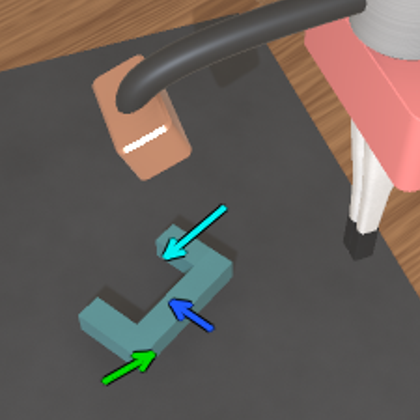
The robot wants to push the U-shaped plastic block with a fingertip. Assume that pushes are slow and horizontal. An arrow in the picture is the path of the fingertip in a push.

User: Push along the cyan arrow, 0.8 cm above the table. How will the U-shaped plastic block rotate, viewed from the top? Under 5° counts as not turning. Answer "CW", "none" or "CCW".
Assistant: CCW
